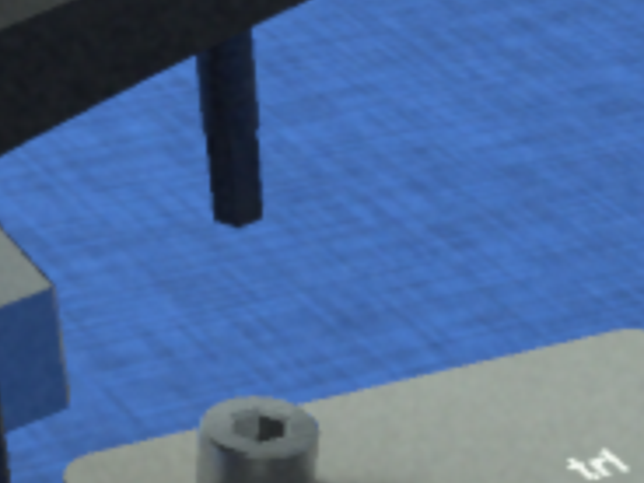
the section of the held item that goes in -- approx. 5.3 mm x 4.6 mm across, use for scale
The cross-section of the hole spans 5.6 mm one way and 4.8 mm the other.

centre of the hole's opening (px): [259, 424]
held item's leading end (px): [238, 214]
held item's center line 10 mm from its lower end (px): [230, 125]
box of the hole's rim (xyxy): [233, 410, 285, 438]
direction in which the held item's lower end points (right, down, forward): [0.05, 0.81, 0.58]
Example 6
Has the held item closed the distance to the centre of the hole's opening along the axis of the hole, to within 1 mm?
no
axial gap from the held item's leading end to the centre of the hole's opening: 19.1 mm
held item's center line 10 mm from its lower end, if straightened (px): [244, 116]
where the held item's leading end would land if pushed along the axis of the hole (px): [227, 393]
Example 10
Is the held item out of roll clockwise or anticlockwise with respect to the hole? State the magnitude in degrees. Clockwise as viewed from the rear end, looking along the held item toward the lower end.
Unclear from this view: probably between 14° clockwise and 15° anticlockwise. A closer look or another angle would help.
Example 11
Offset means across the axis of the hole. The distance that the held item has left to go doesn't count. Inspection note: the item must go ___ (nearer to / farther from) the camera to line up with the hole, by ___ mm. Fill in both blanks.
Nearer to, 5.5 mm
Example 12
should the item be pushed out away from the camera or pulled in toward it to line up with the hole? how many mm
pulled in toward the camera, 5.5 mm
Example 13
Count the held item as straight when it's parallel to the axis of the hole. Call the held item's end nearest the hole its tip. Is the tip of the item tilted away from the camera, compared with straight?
Yes
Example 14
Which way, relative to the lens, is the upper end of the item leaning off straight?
Toward the lens
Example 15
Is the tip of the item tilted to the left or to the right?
The tip is tilted to the right.
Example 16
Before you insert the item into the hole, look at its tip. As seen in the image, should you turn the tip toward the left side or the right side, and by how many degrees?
The left side, 7 degrees
